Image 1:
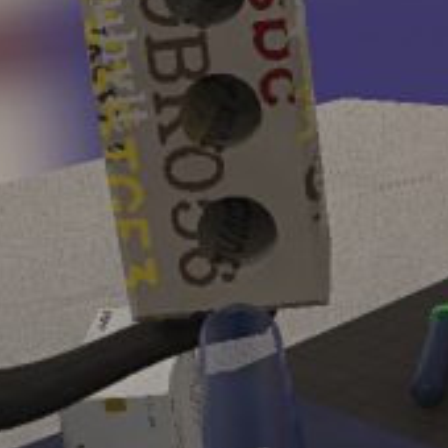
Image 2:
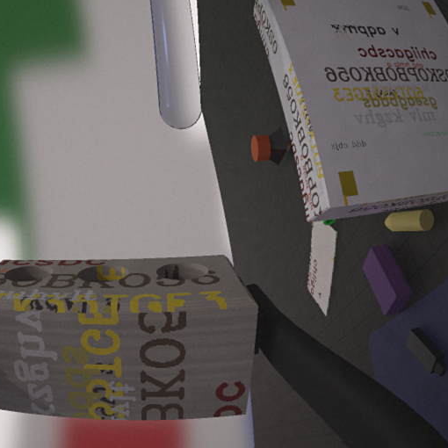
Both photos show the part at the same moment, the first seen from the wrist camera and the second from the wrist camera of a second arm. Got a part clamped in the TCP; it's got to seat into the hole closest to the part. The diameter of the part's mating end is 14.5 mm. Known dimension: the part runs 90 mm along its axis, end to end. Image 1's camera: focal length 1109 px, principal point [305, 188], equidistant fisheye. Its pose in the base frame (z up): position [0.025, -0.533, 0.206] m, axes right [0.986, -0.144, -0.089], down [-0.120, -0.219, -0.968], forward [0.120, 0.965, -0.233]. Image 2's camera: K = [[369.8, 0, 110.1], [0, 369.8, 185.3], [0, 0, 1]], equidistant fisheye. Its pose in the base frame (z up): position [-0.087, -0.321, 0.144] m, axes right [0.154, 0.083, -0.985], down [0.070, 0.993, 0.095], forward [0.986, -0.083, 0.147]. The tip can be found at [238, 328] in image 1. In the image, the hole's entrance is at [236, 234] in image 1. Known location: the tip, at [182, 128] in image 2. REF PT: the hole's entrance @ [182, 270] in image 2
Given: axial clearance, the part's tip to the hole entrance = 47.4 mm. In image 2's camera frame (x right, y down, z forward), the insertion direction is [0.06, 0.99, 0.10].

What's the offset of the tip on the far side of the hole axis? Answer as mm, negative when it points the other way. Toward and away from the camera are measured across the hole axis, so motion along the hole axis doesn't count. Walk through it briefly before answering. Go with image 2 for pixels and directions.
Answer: Image 2: tip at [182, 128], hole at [182, 270]
Image 1: tip at [238, 328], hole at [236, 234]
Let g be the gap along the axis, d the offset away from image 2's camera, and s the offset to the right in image 2
s ≈ 1.6 mm
In image 2 it looks 46.2 mm out along the axis: 0.94 g + 0.33 d = 46.2
In image 1 it looks 4.6 mm across the axis (right is positive): 0.95 d + 0.3 s = 4.6
Solving: g = 47.6 mm, d = 4.3 mm
=> 4.3
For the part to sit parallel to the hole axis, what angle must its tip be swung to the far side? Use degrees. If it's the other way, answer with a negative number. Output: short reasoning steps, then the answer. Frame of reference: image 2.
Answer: If it were straight, the part would be seen about 93° from end-on
It's seen about 100° from end-on
Its rear end leans 100 - 93 = 7° to the far side, so its tip points to the near side
=> 7
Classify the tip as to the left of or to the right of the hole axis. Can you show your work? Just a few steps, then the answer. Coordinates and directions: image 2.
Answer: Tip at [182, 128], hole at [182, 270]
Gap along the axis ≈ 47.4 mm
Pushed straight in, it lands at [186, 266]
Its miss has a component of 4.5 px right
Scale that way ≈ 2.9 px/mm
Offset = 4.5 / 2.9 = 1.6 mm
=> Right
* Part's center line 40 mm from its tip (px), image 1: [251, 435]
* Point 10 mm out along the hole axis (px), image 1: [232, 250]
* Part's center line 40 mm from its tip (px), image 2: [172, 20]
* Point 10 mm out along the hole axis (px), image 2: [181, 242]
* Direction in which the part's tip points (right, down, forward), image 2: [0.04, 1.00, -0.03]
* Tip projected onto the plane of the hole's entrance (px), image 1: [257, 240]
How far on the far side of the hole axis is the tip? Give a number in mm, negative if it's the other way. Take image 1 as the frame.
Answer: 0.3
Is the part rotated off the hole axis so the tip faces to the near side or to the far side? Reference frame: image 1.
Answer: Far side
